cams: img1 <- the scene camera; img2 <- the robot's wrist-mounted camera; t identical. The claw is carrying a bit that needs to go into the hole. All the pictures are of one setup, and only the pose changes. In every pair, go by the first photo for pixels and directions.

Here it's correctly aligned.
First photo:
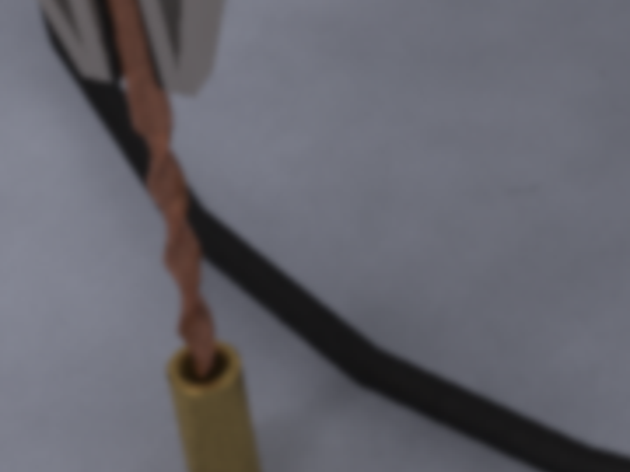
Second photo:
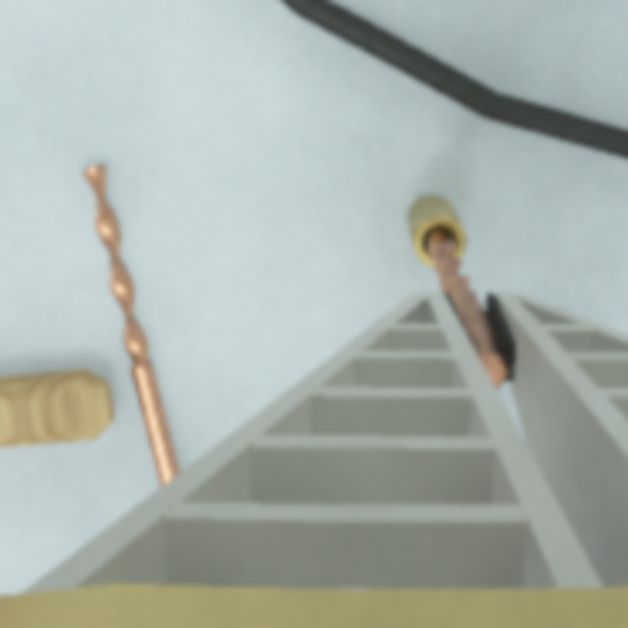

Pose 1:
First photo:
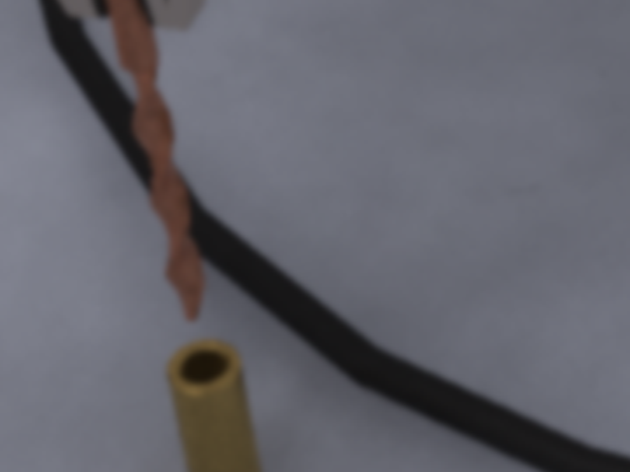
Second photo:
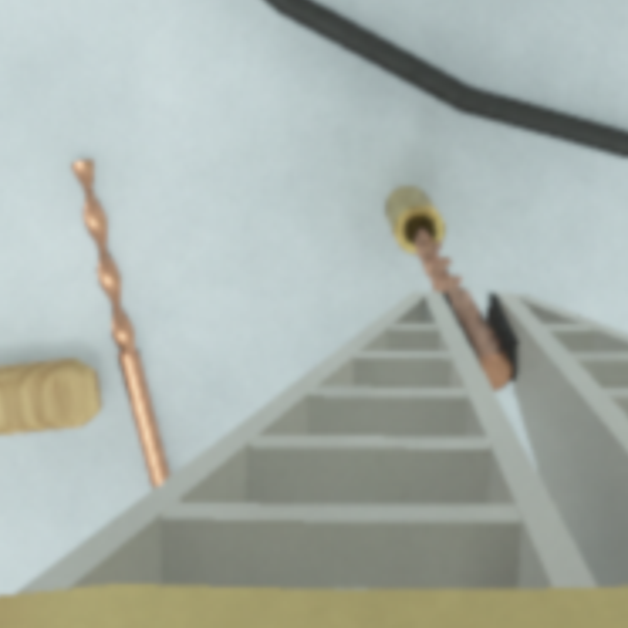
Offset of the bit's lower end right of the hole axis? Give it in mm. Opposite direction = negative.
0
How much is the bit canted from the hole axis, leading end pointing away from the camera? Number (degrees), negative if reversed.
0
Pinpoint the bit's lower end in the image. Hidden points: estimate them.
[191, 308]
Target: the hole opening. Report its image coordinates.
[203, 364]
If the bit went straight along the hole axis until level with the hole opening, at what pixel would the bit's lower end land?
[202, 364]

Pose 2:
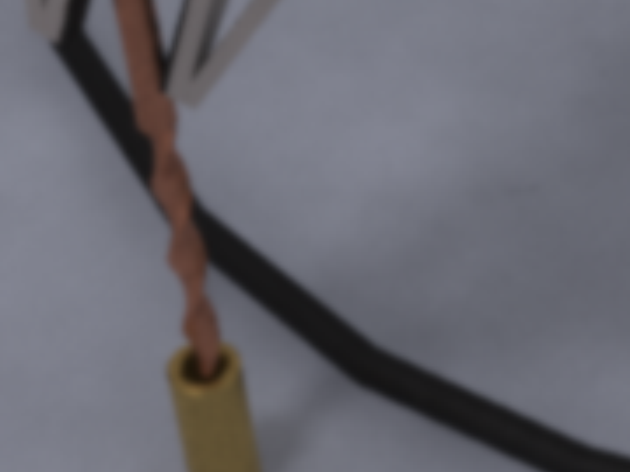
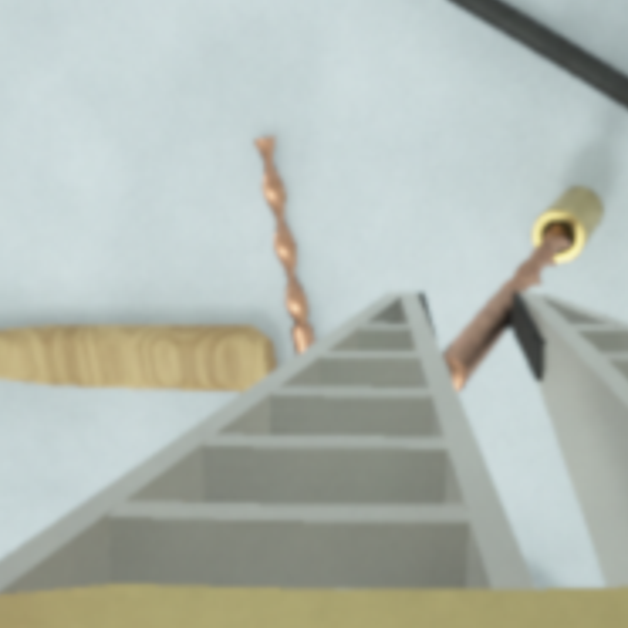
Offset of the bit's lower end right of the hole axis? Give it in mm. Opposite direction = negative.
1
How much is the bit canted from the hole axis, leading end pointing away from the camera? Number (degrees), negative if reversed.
0
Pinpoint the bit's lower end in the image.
[207, 362]
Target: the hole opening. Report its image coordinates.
[203, 364]
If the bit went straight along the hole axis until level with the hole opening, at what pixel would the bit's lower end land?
[207, 365]
